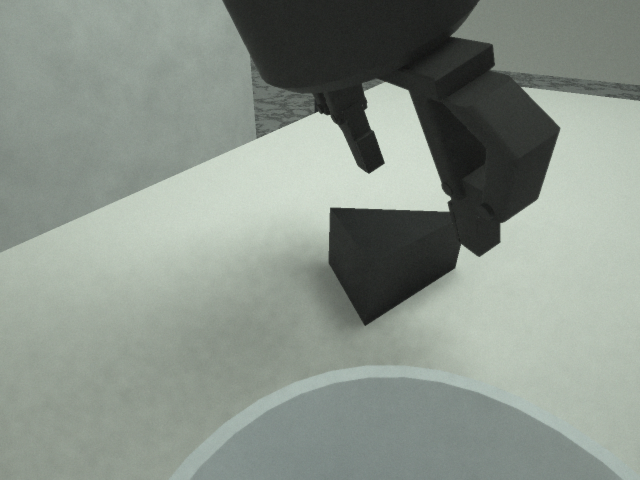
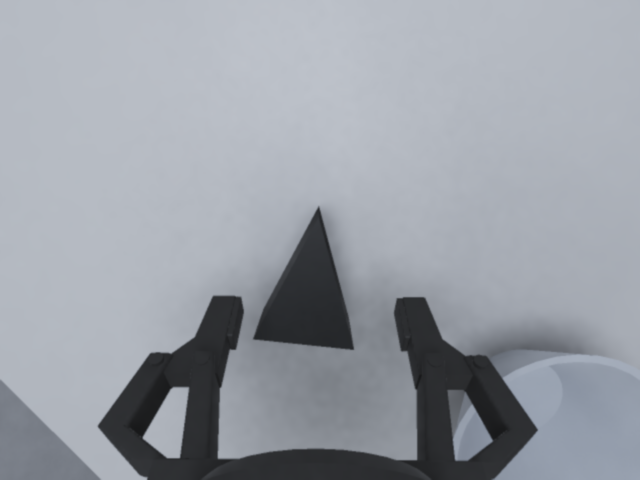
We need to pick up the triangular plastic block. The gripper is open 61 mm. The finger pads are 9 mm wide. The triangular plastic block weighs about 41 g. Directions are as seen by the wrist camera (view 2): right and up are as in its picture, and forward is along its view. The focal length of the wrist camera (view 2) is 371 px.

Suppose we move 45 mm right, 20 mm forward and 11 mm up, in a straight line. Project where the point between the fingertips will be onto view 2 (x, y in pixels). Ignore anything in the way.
(417, 272)

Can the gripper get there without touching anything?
No.

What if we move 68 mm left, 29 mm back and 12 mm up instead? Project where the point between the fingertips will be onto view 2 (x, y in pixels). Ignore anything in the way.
(108, 283)

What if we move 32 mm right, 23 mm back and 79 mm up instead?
(413, 84)

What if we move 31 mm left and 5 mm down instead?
(242, 316)

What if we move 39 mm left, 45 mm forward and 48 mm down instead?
(245, 382)

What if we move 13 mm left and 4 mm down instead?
(287, 314)

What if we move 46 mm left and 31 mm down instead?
(203, 382)

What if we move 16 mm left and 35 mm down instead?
(280, 390)
